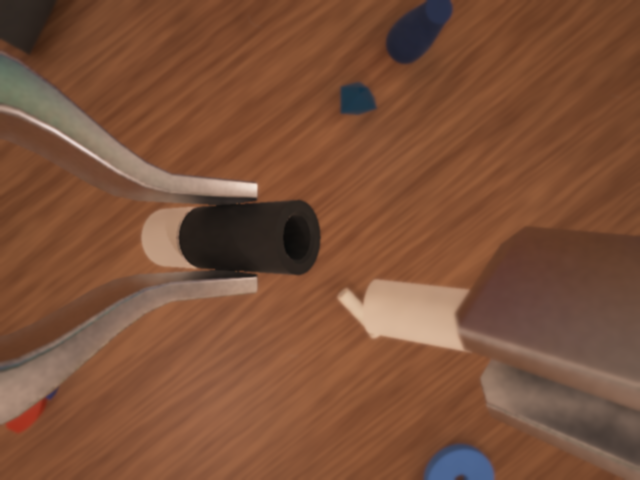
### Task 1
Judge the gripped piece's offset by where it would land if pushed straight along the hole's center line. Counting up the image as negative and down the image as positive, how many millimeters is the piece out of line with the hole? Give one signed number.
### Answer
+10.3 mm
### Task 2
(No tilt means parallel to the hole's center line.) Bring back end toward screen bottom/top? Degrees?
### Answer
Toward screen top, 3°
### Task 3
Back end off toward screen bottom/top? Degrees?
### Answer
Toward screen bottom, 3°
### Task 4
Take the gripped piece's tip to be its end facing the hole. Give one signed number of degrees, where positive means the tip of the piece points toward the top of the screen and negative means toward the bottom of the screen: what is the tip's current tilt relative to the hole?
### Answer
3
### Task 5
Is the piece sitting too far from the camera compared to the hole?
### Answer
No
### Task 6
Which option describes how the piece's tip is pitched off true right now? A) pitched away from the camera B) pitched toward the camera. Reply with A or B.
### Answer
B
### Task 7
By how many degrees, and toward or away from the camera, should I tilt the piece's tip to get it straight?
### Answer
4 degrees, away from the camera.
